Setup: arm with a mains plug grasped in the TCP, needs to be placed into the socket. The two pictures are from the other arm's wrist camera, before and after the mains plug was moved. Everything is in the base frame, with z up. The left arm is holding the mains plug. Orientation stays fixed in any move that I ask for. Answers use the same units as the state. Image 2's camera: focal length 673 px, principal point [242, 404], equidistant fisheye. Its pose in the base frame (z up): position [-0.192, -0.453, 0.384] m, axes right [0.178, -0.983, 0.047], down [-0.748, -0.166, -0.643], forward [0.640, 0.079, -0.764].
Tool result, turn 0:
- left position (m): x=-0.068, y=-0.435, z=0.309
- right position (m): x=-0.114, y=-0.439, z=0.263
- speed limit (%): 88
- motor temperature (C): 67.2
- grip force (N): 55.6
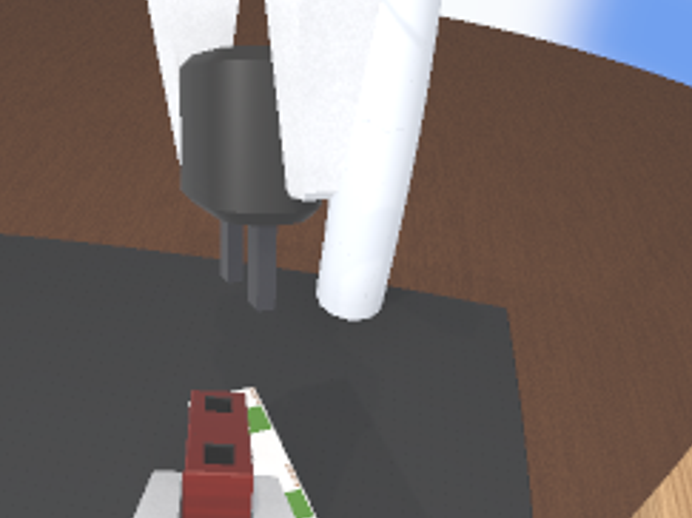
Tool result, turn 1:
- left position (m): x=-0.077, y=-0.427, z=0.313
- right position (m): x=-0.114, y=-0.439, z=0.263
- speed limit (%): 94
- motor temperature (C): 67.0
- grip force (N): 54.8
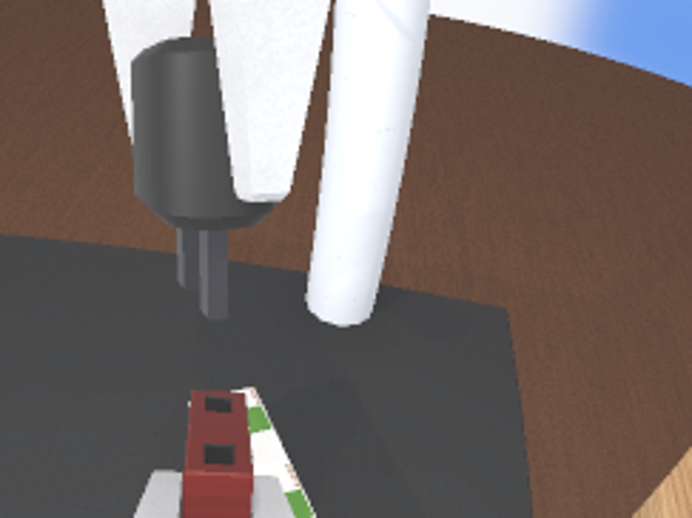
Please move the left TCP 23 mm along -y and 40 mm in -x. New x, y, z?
x=-0.117, y=-0.450, z=0.313
